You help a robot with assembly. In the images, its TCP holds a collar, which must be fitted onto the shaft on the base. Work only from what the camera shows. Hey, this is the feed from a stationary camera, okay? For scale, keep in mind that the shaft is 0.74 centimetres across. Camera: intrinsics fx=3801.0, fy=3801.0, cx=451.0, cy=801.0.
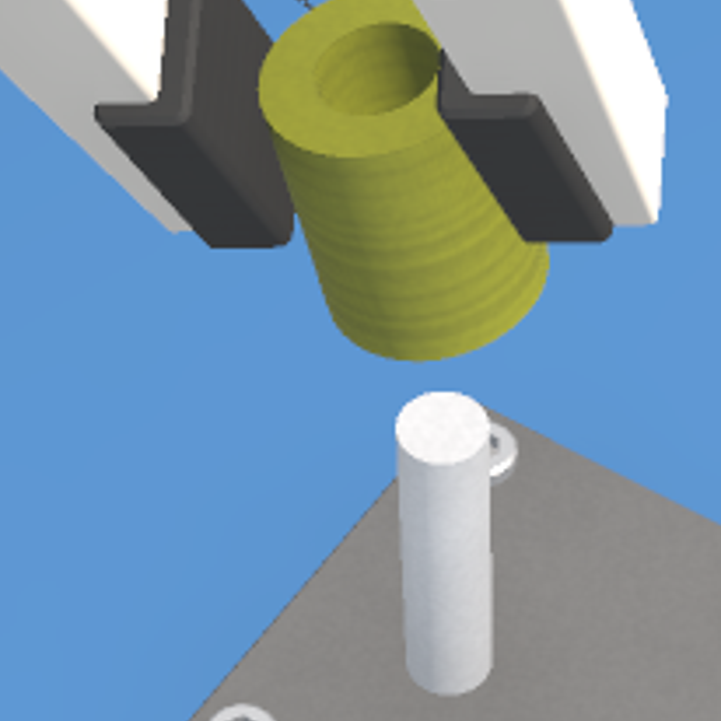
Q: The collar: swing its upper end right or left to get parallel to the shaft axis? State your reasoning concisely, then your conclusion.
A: Lower end at (437, 277)
20 mm back along its center line: (381, 87)
If it were straight, that would be at (432, 89)
The difference has a component of 51.0 px left
At about 14.07 px/mm, that's 51.0 / 14.07 = 3.6 mm
Its upper end leans asin(3.6 / 20) = 10° that way, so its lower end points right
So: Right
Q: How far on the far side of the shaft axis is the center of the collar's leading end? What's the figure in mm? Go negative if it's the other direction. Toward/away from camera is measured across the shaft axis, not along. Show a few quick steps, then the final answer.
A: Lower end at (437, 277), shaft at (442, 427)
Gap along the axis ≈ 17.7 mm
Pushed straight on, it lands at (442, 427)
Its miss has a component of 0.0 px to the near side
Scale that way ≈ 9.81 px/mm
Offset = 0.0 / 9.81 = 0.0 mm
So: 0.0
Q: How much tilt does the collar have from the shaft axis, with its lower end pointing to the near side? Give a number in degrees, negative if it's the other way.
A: +2
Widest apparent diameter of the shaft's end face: 93 px
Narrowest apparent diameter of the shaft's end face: 72 px
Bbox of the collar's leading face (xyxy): [326, 194, 549, 363]
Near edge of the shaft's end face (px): (443, 464)
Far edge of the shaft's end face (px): (441, 391)
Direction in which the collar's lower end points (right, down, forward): [0.20, 0.57, 0.80]
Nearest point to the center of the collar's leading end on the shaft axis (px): (438, 277)
